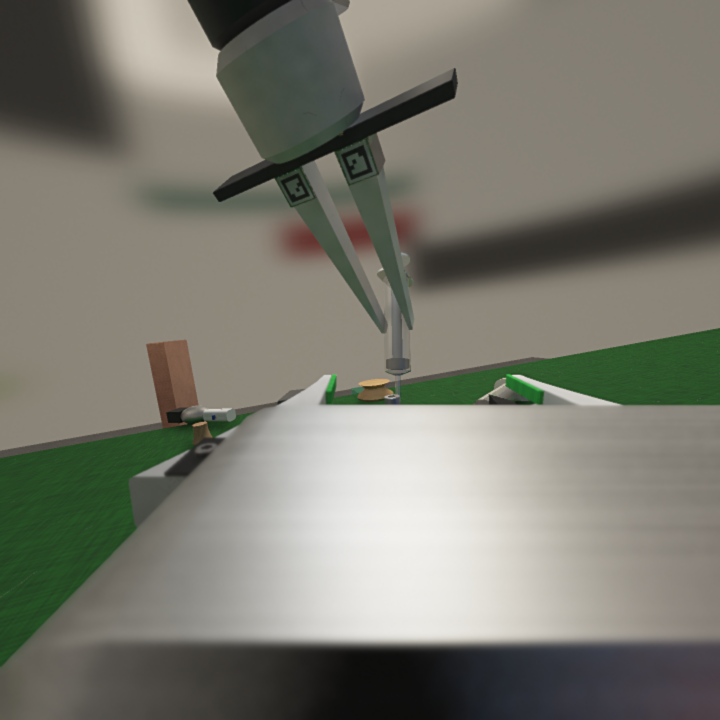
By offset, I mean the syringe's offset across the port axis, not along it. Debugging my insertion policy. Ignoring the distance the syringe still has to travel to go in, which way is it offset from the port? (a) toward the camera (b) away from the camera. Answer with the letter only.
a

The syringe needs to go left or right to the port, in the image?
Left

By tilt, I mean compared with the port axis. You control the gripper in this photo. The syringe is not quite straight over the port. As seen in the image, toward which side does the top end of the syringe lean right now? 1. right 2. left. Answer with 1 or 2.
1

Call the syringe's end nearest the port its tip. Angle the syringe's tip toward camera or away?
away
